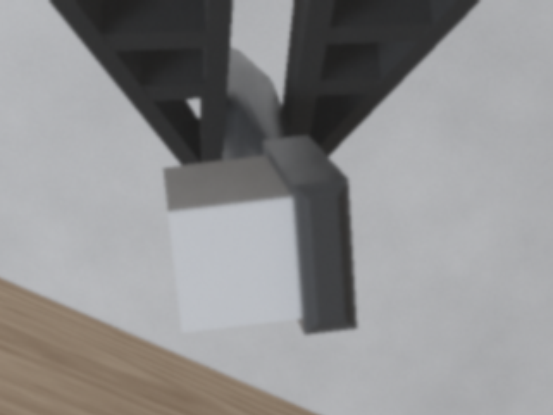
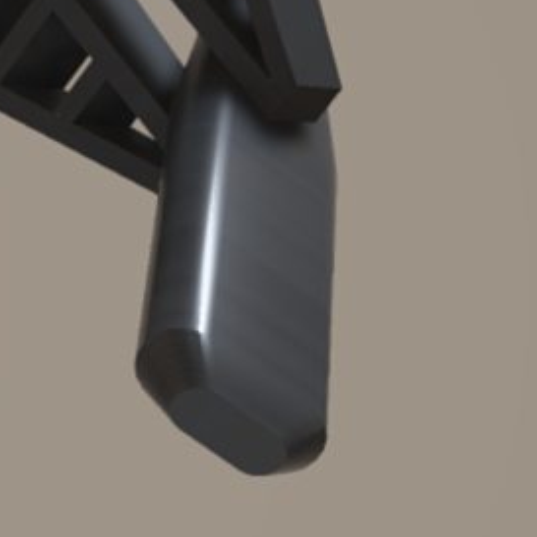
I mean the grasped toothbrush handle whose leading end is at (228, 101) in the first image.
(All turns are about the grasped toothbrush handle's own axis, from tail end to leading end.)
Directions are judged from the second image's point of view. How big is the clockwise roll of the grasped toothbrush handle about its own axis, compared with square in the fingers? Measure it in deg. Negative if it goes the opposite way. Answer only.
5
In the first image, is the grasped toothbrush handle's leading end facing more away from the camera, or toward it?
away
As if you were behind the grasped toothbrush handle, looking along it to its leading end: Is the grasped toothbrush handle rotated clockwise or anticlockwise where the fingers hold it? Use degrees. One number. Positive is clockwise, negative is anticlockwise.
-5
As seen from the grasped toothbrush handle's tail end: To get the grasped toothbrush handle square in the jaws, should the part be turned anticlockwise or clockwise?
clockwise
